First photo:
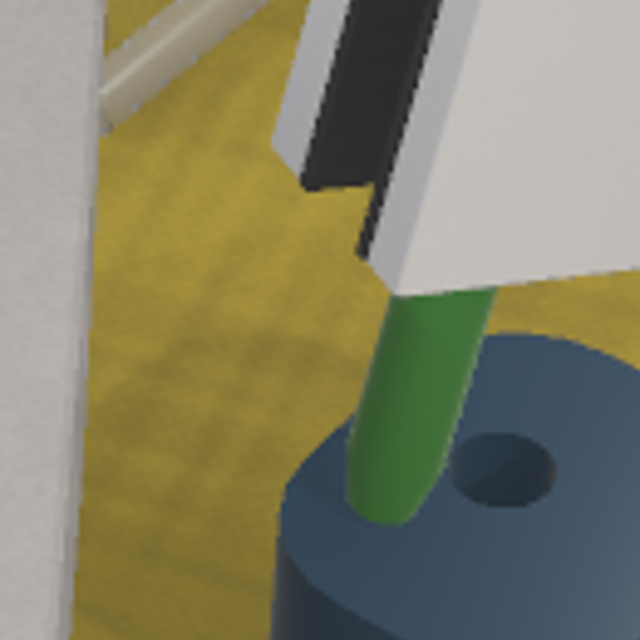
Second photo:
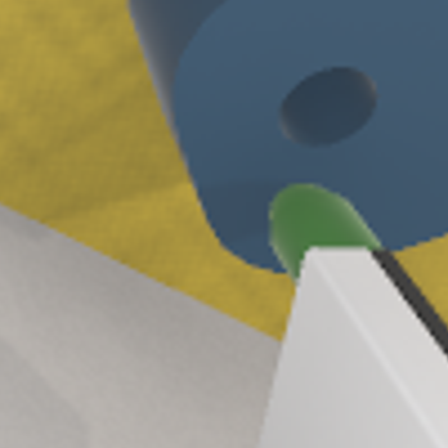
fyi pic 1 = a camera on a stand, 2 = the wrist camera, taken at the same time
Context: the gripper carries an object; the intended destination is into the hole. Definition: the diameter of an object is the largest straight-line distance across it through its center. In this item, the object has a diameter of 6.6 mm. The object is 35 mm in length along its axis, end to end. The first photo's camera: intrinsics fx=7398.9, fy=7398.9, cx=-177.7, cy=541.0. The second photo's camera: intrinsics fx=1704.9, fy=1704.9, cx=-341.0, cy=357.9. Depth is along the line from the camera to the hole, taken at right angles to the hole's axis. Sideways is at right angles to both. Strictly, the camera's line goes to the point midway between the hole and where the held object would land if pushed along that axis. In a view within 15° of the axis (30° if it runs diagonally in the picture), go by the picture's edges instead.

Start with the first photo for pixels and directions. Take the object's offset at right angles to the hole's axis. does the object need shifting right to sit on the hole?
yes
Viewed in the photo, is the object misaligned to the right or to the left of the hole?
Left
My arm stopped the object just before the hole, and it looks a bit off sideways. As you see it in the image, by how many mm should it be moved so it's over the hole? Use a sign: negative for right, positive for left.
-8 mm
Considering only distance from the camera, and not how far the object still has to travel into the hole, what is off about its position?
It is too close to the camera
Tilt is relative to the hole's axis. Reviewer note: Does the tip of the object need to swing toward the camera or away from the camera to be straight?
The tip needs to swing 9° away from the camera.
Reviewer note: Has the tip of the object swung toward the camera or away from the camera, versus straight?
The tip has swung 9° toward the camera.
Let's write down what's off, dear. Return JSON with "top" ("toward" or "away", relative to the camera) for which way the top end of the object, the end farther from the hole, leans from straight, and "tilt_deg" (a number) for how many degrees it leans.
{"top": "away", "tilt_deg": 9}
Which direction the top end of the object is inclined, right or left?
It is inclined to the right.
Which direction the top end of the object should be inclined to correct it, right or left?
It should be inclined to the left.
